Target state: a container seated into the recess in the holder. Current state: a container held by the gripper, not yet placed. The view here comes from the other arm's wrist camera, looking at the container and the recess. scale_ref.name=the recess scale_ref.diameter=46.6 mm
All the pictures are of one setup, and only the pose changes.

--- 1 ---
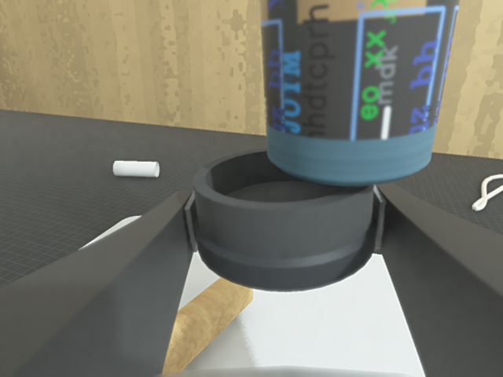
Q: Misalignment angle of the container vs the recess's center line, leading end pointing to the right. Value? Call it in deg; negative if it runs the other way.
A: -1
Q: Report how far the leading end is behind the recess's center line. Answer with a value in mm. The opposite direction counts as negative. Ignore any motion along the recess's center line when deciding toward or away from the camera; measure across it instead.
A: -2.7
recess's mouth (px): (281, 170)
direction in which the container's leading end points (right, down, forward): [0.07, 0.90, 0.44]

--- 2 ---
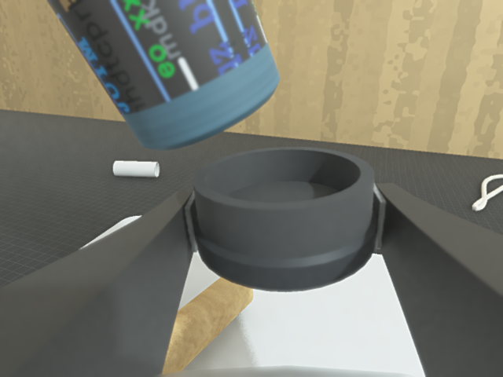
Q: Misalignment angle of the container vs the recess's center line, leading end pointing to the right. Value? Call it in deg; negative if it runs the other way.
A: 19
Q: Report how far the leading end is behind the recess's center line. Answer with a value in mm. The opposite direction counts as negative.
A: 0.9
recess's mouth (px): (281, 170)
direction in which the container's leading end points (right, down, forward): [0.39, 0.78, 0.49]

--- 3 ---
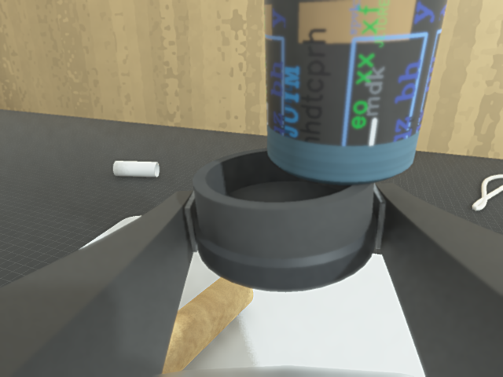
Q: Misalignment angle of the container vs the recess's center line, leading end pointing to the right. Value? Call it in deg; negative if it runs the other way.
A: -3
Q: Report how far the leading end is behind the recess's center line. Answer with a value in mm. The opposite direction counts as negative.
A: 6.7
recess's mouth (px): (281, 170)
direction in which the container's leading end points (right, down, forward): [0.04, 0.87, 0.49]

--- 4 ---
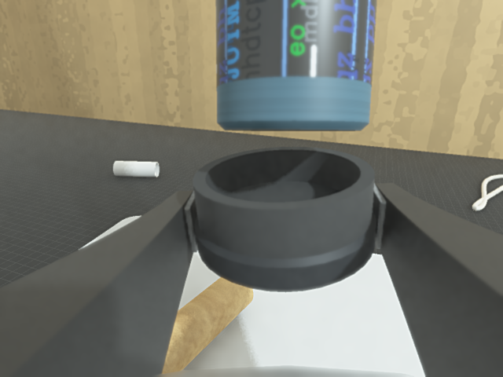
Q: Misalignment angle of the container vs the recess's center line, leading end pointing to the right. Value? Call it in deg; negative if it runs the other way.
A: -3
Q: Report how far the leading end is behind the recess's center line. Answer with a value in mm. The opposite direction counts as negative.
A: 1.1
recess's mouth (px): (281, 170)
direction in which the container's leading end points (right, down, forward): [-0.01, 0.99, 0.16]

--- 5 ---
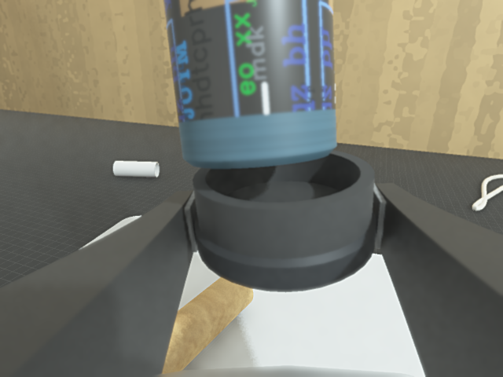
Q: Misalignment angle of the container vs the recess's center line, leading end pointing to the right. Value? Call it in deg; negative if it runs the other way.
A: 1
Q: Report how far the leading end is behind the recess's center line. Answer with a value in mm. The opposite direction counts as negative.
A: -4.1
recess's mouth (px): (281, 170)
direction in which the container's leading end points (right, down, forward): [0.08, 0.98, 0.20]

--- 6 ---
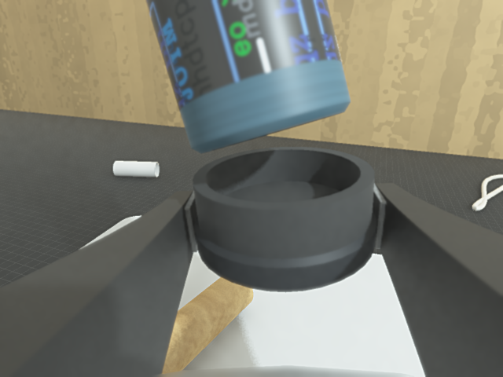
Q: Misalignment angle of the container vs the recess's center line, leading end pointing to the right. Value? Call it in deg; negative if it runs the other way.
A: 13
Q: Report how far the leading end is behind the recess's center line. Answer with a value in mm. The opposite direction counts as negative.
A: -7.4
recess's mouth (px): (281, 170)
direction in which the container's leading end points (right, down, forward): [0.28, 0.95, 0.14]

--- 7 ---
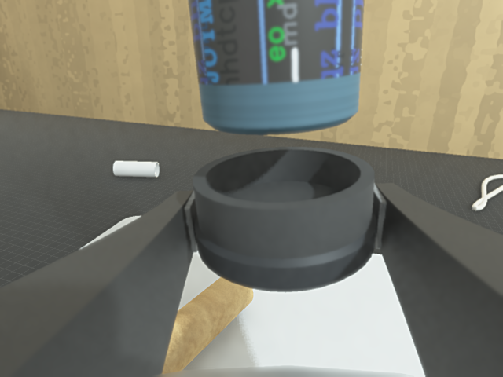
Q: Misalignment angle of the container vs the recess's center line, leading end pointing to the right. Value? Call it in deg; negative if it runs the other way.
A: 0
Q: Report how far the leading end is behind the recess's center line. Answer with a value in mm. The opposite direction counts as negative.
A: 0.0
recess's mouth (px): (281, 170)
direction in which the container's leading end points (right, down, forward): [0.07, 0.92, 0.38]

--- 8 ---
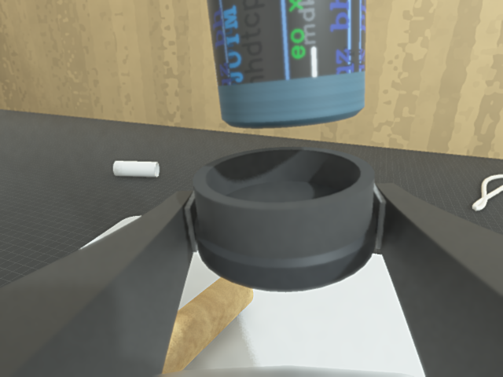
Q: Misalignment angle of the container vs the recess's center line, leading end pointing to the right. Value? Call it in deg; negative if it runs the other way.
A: 2
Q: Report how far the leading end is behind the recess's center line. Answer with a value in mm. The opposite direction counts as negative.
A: 8.5
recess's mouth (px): (281, 170)
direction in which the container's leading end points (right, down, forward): [0.10, 0.94, 0.32]
